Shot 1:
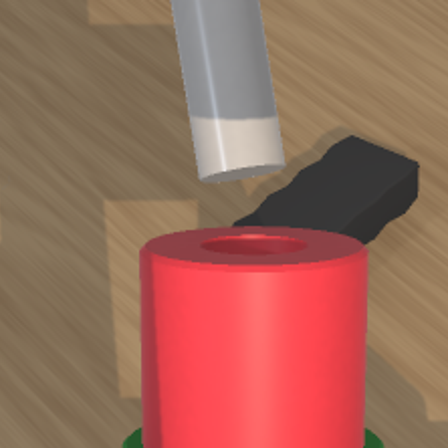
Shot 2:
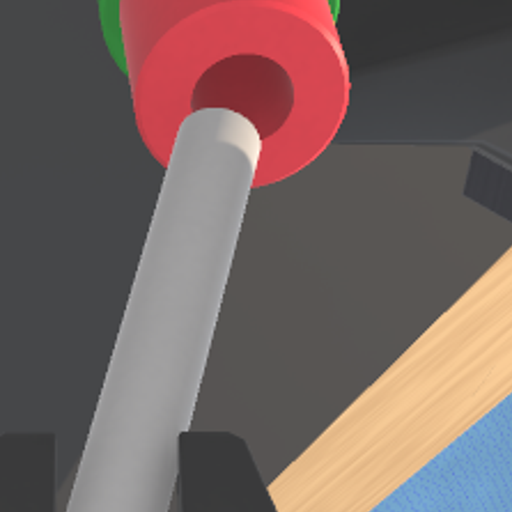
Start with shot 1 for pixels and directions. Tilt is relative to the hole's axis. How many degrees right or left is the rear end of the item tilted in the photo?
9° left.

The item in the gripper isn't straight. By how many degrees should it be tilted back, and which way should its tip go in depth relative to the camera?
15°, tip away from the camera

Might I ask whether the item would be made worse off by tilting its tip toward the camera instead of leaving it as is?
Yes

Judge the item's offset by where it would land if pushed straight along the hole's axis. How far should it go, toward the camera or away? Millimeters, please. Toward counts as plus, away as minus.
+2.2 mm

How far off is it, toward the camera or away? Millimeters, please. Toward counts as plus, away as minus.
-2.2 mm

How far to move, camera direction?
2.2 mm toward the camera.

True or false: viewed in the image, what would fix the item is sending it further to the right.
True

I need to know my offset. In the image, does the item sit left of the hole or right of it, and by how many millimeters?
Left of it, 0.8 mm
